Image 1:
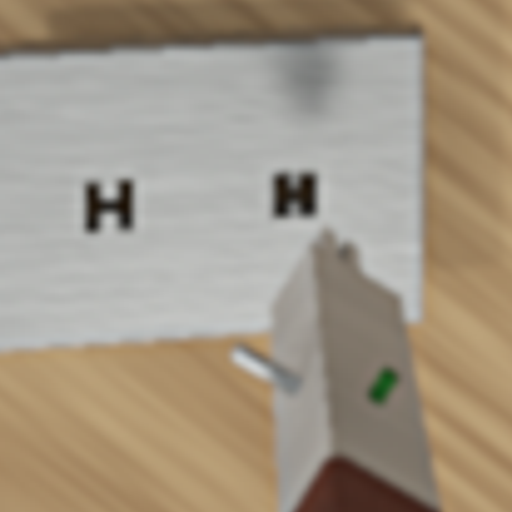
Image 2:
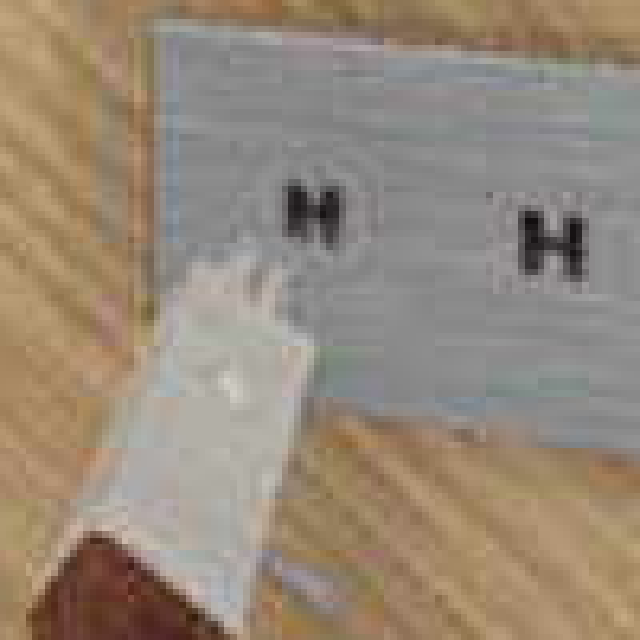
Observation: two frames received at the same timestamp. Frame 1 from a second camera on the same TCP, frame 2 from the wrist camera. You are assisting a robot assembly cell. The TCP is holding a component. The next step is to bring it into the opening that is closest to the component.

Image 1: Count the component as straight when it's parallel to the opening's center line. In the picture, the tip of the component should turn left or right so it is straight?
left

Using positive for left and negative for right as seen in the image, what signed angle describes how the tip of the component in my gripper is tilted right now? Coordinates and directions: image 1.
-2°

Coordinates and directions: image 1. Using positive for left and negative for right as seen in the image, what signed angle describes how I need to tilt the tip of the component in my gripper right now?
2°

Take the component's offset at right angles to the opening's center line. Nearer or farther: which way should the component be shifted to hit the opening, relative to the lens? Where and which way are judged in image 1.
Nearer

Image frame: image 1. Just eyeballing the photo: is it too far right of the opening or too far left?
It's too far right.

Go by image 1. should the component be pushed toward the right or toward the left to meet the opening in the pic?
toward the left

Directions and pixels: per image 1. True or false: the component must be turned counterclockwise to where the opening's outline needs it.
True

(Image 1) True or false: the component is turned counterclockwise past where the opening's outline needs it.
False

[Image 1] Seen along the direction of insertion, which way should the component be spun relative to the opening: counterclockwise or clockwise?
It should be spun counterclockwise.
